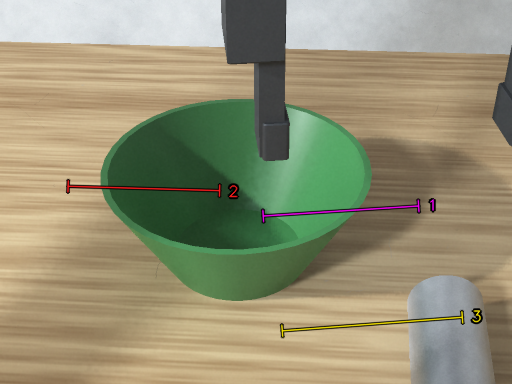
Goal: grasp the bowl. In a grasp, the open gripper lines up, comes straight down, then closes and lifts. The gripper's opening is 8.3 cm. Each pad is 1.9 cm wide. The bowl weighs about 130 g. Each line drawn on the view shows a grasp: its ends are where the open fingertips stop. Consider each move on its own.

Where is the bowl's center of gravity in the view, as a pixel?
[237, 216]

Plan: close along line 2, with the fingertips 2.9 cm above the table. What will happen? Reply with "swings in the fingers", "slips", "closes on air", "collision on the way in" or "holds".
swings in the fingers

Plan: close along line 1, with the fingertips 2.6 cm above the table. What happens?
It swings in the fingers, since they grip too far from its center of mass.
